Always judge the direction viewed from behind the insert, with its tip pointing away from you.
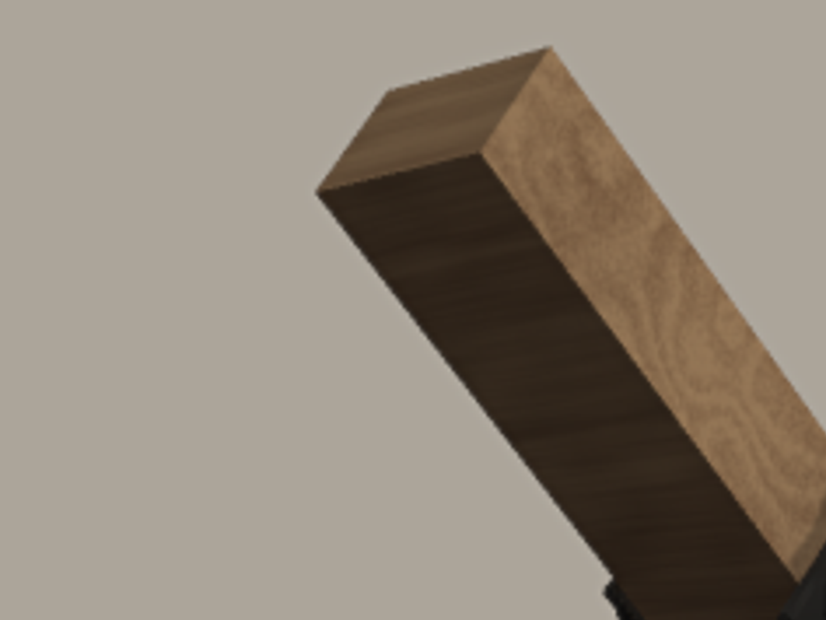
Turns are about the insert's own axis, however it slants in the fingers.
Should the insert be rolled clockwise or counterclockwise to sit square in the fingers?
Counterclockwise
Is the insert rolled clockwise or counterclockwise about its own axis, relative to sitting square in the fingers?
Clockwise
